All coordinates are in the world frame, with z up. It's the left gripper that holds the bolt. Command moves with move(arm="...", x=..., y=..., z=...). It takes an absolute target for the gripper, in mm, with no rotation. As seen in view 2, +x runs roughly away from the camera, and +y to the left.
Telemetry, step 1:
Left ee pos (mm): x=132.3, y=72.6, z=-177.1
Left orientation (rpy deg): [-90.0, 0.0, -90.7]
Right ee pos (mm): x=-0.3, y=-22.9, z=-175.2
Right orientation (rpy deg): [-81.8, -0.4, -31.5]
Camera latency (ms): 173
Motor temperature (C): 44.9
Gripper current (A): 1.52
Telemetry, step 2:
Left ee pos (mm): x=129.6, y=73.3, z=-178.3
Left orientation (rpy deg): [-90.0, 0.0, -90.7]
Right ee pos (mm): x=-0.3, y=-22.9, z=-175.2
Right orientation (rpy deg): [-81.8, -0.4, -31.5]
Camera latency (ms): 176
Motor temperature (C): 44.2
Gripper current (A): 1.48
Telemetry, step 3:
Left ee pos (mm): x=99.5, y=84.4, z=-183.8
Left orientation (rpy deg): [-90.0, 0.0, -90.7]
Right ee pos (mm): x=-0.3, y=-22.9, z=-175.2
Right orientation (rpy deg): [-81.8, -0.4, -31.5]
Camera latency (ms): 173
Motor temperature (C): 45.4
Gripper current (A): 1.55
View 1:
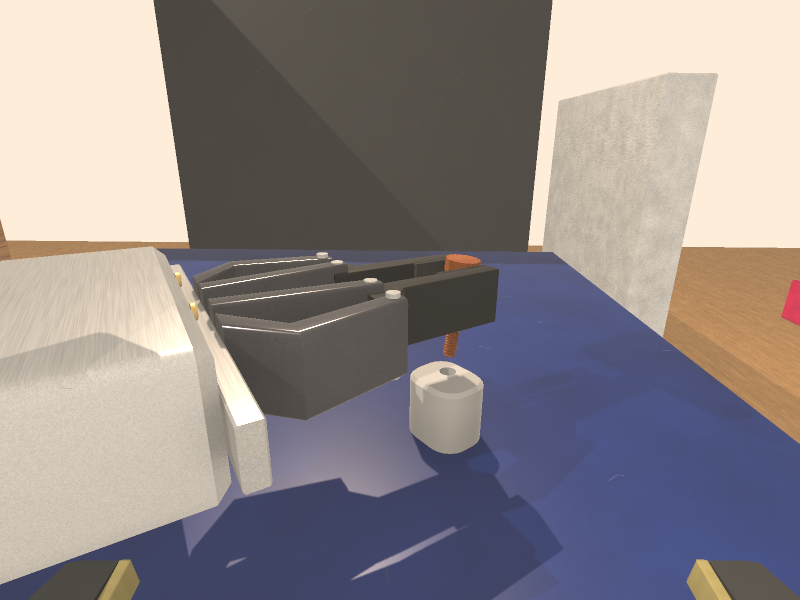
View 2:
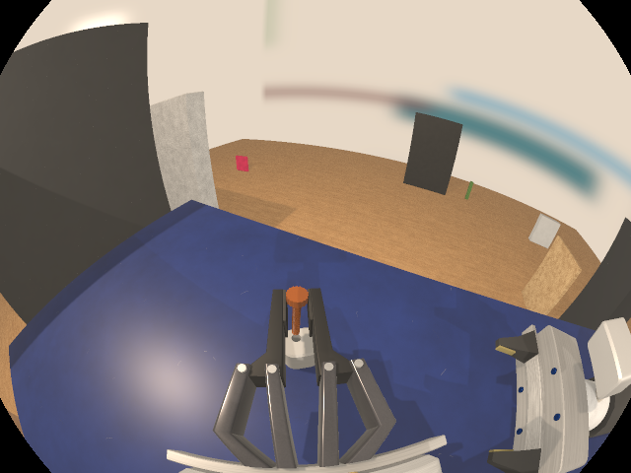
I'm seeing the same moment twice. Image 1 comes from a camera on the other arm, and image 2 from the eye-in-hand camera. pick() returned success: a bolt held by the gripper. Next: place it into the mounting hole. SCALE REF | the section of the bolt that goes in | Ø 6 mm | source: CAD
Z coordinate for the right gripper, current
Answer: -175.2 mm
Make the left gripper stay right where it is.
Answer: move(arm="left", x=99.5, y=84.4, z=-183.8)
